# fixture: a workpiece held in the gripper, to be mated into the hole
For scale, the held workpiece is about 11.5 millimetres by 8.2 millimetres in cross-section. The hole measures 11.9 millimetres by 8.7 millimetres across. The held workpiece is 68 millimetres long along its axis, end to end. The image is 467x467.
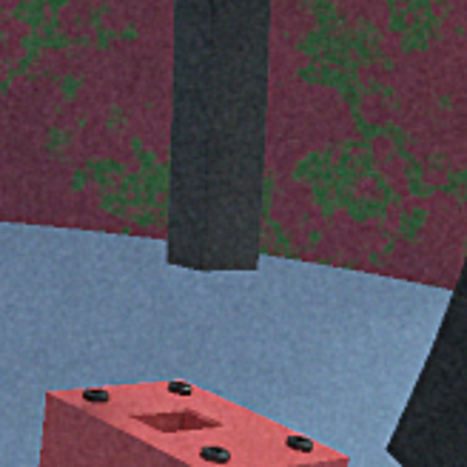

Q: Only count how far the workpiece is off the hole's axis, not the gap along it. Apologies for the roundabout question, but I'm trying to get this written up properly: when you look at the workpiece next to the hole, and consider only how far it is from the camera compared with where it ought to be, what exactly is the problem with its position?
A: It's too far from the camera
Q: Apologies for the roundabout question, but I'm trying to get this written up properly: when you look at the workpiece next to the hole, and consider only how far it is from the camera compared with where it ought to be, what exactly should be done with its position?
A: Move it closer to the camera
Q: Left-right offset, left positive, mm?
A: -2 mm
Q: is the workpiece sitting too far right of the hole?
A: yes
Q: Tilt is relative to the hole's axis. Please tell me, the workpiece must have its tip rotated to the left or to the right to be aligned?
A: To the left.
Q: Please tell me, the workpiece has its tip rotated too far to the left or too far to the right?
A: Too far to the right.
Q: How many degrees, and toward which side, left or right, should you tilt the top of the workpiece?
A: 3.9 degrees, right
